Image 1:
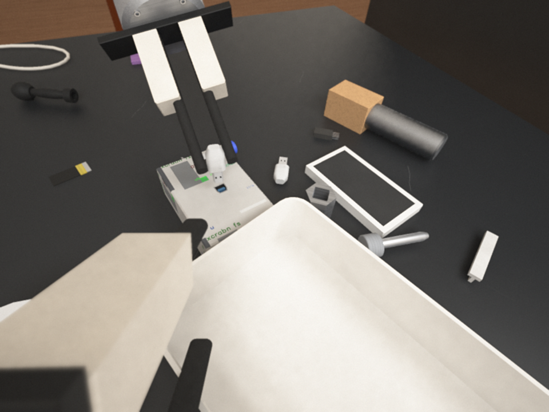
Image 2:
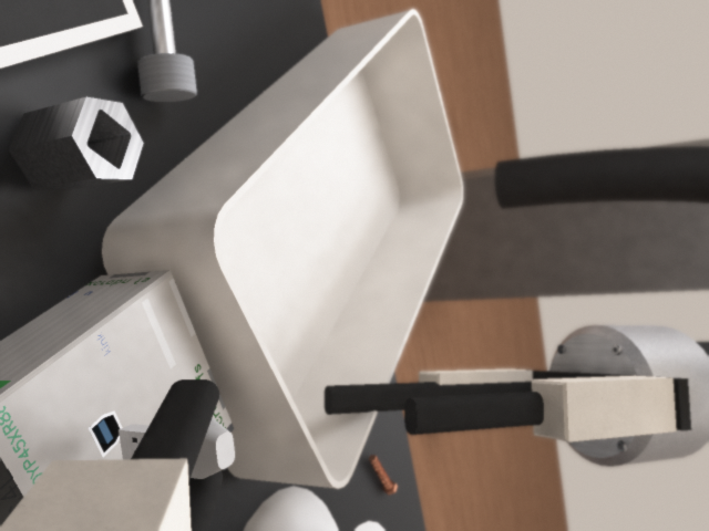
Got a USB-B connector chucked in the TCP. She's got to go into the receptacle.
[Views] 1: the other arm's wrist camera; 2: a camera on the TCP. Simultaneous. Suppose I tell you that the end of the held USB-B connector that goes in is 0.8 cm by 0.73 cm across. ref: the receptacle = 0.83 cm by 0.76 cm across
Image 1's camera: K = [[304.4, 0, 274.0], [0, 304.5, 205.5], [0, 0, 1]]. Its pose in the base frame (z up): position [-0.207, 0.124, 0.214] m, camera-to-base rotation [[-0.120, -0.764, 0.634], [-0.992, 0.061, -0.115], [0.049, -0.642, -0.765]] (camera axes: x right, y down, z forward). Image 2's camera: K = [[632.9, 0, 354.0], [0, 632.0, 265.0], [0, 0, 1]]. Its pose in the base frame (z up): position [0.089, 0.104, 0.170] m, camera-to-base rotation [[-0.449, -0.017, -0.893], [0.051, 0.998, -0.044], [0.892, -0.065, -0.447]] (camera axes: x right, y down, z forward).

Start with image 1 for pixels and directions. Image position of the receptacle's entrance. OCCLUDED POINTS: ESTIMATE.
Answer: [221, 188]

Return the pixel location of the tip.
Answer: [218, 179]

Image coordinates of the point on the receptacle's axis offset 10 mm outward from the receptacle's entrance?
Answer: [220, 179]

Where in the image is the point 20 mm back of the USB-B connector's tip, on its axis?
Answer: [215, 160]

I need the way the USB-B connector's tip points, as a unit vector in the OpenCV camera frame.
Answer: [-0.03, 0.67, 0.74]

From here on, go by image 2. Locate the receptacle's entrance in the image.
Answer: [107, 431]

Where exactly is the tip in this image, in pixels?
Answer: [131, 439]

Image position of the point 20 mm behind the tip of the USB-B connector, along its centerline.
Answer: [188, 446]

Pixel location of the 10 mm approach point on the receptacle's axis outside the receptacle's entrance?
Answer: [134, 433]

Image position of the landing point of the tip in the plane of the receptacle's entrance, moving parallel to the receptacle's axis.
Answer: [105, 437]

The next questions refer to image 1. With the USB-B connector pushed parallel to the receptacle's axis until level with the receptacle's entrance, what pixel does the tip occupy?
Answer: [219, 187]

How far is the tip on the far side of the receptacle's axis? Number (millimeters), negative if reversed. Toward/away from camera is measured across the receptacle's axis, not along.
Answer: 1

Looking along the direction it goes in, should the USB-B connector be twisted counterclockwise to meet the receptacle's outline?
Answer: Yes.

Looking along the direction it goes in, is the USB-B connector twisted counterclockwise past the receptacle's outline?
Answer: No.

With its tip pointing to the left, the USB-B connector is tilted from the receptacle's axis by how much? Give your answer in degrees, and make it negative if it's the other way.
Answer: -0.6

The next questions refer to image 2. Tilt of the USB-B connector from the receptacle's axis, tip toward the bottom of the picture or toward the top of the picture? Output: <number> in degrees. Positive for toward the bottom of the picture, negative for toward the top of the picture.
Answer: -1.2

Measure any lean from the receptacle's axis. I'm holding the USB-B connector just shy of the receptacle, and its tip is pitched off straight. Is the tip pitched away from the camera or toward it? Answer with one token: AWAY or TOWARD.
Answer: AWAY

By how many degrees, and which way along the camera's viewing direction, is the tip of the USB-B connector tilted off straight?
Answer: 1.6° away from the camera

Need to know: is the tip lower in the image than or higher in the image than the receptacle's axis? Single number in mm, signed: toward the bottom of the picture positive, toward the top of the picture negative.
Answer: 2
